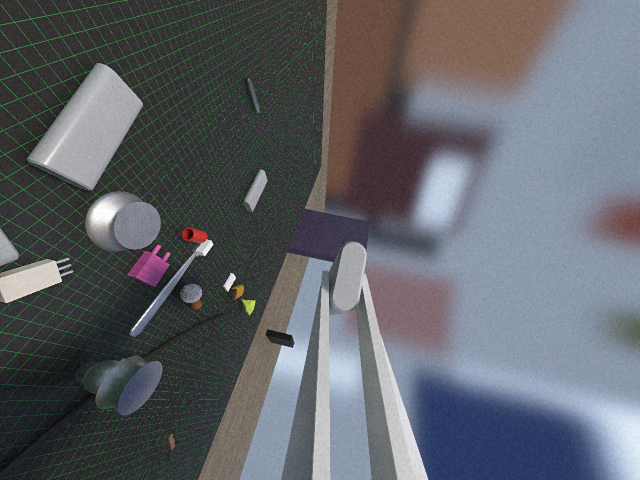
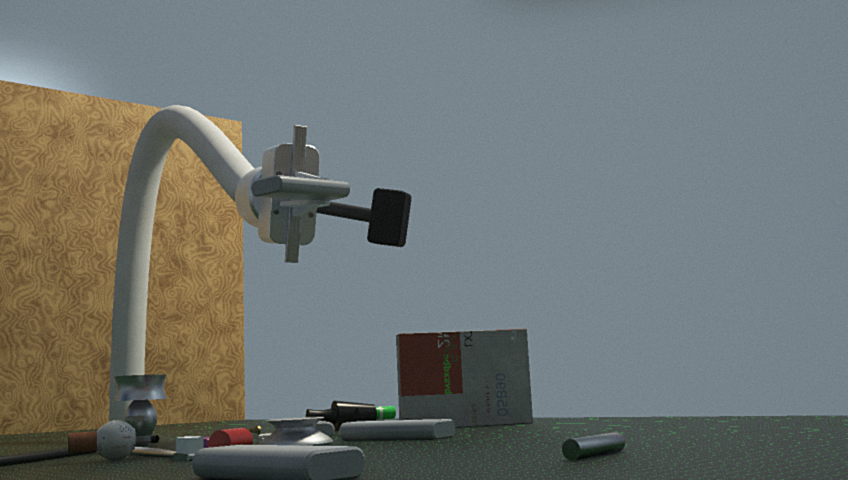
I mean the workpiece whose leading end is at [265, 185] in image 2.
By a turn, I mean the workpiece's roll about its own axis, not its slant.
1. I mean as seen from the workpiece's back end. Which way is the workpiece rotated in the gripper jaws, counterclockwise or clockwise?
clockwise
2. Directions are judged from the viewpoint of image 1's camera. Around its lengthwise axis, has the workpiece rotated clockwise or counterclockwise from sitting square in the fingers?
clockwise
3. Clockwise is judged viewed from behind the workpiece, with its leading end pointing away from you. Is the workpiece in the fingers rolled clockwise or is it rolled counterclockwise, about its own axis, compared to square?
clockwise
